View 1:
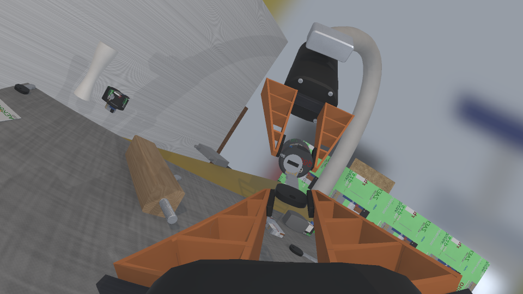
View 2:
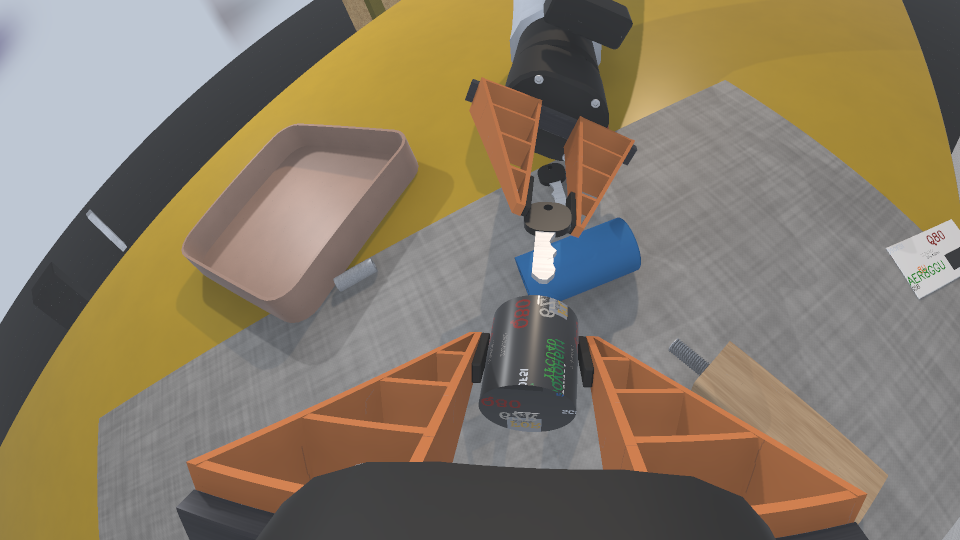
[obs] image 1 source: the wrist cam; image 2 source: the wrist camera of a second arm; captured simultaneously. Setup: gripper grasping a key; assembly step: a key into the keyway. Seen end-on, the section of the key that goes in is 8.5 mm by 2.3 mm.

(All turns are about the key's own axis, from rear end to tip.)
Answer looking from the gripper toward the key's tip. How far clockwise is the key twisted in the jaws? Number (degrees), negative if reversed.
22
